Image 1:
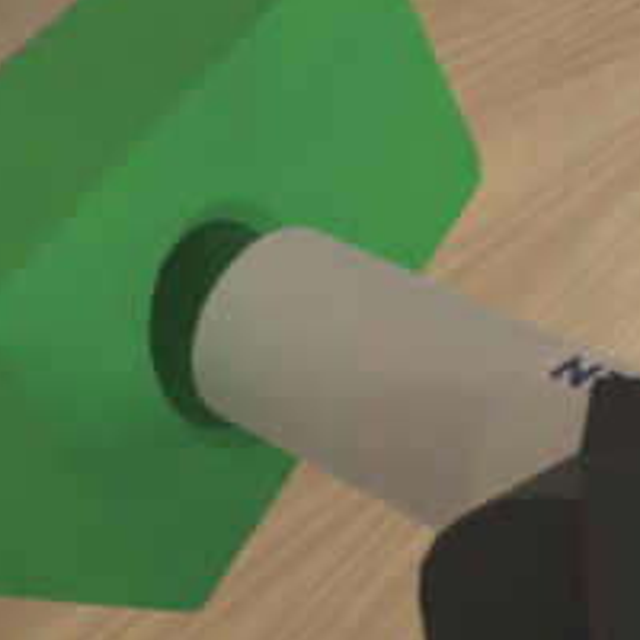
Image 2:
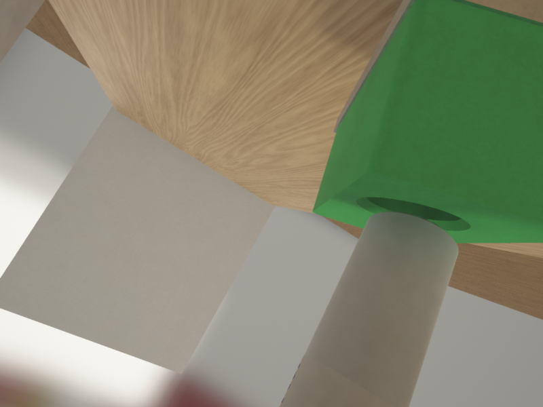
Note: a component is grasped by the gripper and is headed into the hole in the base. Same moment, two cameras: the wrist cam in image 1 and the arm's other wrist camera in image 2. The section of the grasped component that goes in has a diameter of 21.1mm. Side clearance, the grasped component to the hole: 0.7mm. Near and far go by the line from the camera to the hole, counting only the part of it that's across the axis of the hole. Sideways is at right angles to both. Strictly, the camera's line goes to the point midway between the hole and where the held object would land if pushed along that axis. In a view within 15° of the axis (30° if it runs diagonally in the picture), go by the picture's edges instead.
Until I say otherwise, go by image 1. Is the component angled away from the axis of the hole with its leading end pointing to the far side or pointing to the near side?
Far side
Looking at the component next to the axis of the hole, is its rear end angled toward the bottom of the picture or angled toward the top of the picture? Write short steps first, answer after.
Leading end at (266, 320)
30 mm back along its center line: (489, 428)
If it were straight, that would be at (515, 315)
The difference has a component of 112.2 px toward the bottom of the picture
At about 10.69 px/mm, that's 112.2 / 10.69 = 10.5 mm
Its rear end leans asin(10.5 / 30) = 20° that way, so its leading end points toward the top of the picture
So: Down
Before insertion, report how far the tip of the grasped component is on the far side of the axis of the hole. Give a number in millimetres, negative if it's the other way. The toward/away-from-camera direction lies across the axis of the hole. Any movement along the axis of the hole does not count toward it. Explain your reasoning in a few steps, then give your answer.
Image 1: leading end at (266, 320), hole at (239, 323)
Image 2: leading end at (410, 235), hole at (409, 214)
Let g be the gap along the axis, d the offset away from image 1's camera, and s the offset downward in image 1
s ≈ -0.2 mm
In image 1 it looks 2.7 mm out along the axis: 0.76 g + 0.65 d = 2.7
In image 2 it looks 1.5 mm across the axis (right is positive): -0.89 d - 0.45 s = 1.5
Solving: g = 4.9 mm, d = -1.6 mm
So: -1.6
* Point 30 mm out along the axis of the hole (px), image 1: (480, 318)
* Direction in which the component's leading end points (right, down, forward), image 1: [-0.82, -0.27, 0.50]
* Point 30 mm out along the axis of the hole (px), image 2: (377, 334)
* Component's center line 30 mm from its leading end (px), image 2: (363, 353)
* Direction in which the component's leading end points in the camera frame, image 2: [0.49, -0.78, 0.38]
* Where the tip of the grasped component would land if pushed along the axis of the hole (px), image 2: (415, 215)
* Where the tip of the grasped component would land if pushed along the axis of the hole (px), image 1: (229, 321)
